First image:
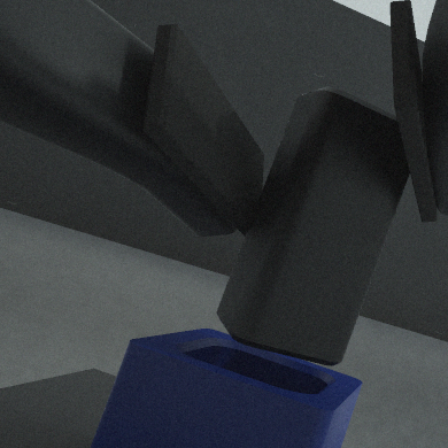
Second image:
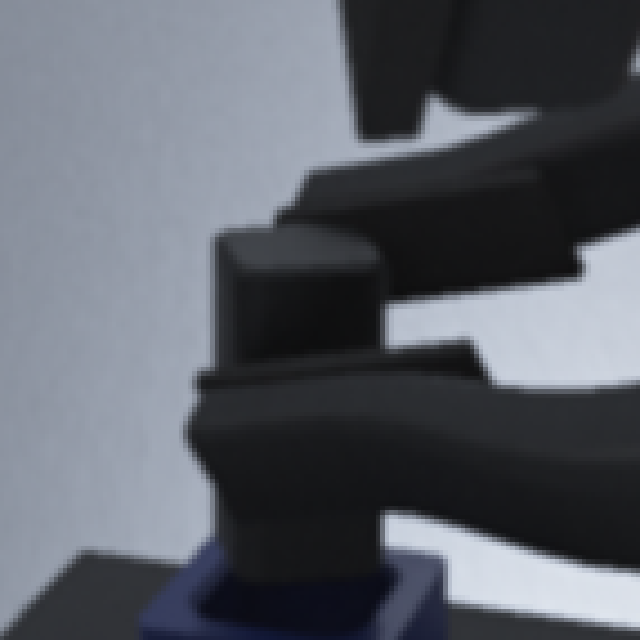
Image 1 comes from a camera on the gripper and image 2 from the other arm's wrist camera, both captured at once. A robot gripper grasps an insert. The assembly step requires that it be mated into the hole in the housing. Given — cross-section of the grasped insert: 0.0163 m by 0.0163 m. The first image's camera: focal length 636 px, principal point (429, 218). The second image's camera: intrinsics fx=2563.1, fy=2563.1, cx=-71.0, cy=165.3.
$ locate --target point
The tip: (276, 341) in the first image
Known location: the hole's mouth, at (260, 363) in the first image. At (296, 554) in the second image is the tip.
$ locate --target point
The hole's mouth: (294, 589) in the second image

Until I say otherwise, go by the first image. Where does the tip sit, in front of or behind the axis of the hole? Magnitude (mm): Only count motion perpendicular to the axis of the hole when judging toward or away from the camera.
0.2 mm in front
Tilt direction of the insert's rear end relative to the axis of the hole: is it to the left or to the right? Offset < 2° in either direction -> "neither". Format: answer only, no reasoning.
neither
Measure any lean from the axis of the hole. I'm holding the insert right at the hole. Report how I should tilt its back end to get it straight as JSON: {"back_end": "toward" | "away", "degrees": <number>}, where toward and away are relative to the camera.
{"back_end": "away", "degrees": 2}
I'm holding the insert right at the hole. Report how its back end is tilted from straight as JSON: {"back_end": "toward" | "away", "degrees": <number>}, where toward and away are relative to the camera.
{"back_end": "toward", "degrees": 2}
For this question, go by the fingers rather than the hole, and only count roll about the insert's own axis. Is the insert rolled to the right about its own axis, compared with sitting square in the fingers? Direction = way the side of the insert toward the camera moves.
yes
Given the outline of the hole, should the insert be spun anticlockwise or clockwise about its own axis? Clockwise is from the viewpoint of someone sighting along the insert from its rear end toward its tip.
clockwise
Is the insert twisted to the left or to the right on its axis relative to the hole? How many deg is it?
31° right
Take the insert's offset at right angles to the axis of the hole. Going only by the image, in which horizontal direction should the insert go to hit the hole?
Leftward
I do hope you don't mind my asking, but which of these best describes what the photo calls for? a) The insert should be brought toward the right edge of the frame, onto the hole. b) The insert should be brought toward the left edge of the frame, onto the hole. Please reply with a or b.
b
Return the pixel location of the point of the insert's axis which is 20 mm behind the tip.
(324, 209)
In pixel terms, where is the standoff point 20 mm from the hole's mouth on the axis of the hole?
(307, 229)
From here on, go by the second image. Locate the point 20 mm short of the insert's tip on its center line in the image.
(297, 381)
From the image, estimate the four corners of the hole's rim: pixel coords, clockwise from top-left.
(242, 543), (402, 565), (352, 638), (184, 613)
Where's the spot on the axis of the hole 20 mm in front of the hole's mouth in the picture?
(289, 417)
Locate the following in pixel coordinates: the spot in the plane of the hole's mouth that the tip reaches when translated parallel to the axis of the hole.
(297, 585)
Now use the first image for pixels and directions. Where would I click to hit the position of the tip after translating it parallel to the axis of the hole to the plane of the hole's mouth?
(267, 365)
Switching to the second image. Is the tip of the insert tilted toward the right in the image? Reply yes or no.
no
